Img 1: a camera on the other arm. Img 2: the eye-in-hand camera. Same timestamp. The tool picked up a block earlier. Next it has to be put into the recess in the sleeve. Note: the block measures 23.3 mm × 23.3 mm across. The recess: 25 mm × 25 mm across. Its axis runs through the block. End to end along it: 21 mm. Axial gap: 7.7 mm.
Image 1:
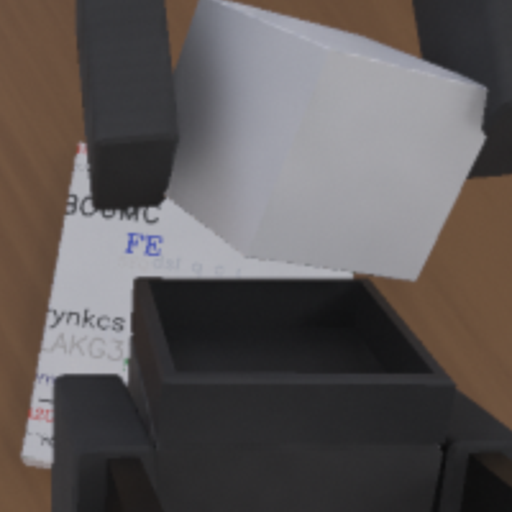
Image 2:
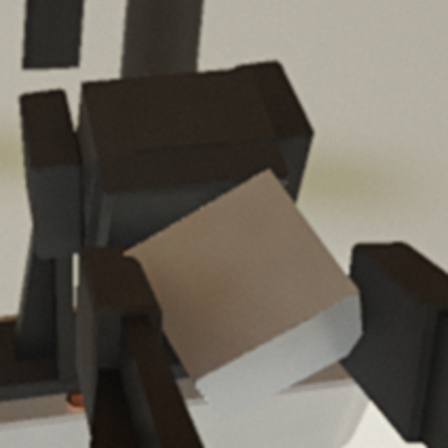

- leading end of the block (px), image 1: [271, 226]
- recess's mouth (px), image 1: [276, 322]
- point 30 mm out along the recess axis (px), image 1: [310, 36]
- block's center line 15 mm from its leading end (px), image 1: [324, 98]
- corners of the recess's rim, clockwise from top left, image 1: [147, 280], [360, 280], [434, 373], [176, 372]
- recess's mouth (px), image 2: [182, 237]
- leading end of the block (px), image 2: [207, 244]
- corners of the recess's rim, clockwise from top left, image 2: [113, 199], [277, 184], [241, 270], [100, 284]
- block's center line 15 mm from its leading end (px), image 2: [261, 326]
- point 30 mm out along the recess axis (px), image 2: [227, 409]
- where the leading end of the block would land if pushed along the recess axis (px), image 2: [196, 203]
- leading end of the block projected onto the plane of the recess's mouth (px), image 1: [264, 290]
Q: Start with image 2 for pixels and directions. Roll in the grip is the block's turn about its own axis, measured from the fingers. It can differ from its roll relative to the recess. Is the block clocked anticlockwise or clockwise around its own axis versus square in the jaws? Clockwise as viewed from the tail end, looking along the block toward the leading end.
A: anticlockwise
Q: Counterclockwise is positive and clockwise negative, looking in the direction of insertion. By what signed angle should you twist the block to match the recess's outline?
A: -23°
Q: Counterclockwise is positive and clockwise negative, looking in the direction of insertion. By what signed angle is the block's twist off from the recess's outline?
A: +23°
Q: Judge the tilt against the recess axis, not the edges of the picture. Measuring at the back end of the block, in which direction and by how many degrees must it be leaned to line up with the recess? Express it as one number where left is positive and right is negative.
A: +15°
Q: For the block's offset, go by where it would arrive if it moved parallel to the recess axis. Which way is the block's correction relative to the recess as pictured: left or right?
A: Left
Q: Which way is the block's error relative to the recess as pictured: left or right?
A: Right
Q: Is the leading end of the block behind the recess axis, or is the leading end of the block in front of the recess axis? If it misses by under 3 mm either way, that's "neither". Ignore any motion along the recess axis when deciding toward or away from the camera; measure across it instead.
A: in front
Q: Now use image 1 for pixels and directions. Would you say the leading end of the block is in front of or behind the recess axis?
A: behind
